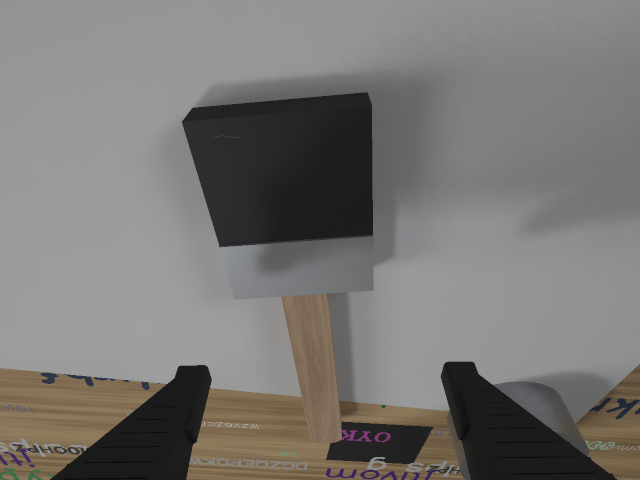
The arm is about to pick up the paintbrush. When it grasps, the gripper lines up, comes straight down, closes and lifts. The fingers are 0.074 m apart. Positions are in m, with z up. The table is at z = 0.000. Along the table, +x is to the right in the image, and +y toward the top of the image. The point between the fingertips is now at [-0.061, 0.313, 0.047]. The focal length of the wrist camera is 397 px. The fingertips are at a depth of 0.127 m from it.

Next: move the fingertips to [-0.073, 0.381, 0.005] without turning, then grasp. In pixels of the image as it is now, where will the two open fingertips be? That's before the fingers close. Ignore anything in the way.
[164, 116] and [410, 111]

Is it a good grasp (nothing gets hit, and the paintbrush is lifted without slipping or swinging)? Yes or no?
Yes

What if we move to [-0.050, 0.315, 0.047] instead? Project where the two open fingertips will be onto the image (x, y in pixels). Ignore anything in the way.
[244, 368] and [477, 365]
